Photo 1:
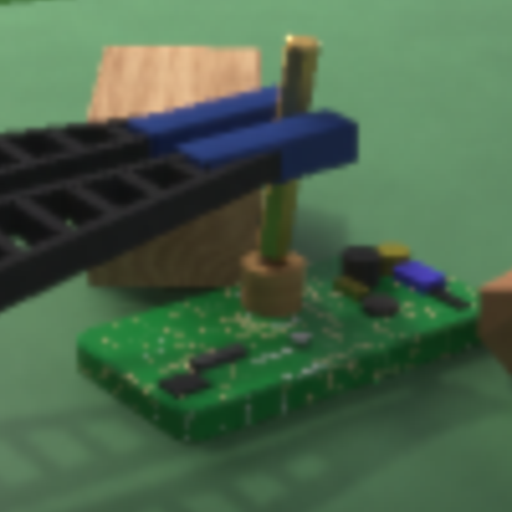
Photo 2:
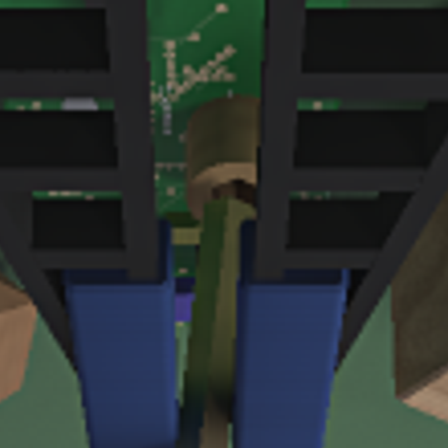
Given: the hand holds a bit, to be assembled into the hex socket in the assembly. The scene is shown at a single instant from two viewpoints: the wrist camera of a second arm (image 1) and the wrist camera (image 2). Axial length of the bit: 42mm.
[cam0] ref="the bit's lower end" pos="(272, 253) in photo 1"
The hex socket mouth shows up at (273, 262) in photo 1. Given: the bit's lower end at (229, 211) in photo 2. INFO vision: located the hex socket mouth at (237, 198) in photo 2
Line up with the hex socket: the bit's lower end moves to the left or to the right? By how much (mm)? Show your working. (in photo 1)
Leading end at (272, 253), hex socket at (273, 262)
Gap along the axis ≈ 2.4 mm
Pushed straight in, it lands at (272, 264)
Its miss has a component of 0.9 px to the left
Scale that way ≈ 5.34 px/mm
Offset = 0.9 / 5.34 = 0.2 mm
Final answer: 0.2 mm right
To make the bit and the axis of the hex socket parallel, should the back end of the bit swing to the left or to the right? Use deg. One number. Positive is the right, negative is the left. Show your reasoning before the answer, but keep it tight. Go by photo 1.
Leading end at (272, 253)
30 mm back along its center line: (294, 104)
If it were straight, that would be at (276, 100)
The difference has a component of 17.4 px to the right
At about 5.56 px/mm, that's 17.4 / 5.56 = 3.1 mm
Its back end leans asin(3.1 / 30) = 6° that way, so its leading end points to the left
Final answer: -6
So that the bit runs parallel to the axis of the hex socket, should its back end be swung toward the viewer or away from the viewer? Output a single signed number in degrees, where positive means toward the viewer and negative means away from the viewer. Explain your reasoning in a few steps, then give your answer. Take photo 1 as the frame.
If it were straight, the bit would be seen about 67° from end-on
It's seen about 64° from end-on
Its back end leans 67 - 64 = 3° toward the viewer, so its leading end points away from the viewer
Final answer: -3
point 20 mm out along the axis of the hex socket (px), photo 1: (275, 162)
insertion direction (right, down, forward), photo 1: [-0.05, 0.92, 0.39]
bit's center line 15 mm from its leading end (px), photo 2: (215, 332)
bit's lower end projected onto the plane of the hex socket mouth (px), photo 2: (229, 193)
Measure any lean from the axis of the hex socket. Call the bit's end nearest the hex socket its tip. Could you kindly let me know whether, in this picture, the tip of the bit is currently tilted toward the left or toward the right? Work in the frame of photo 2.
The tip is tilted toward the right.
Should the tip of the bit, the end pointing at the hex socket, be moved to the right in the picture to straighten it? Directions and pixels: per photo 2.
No
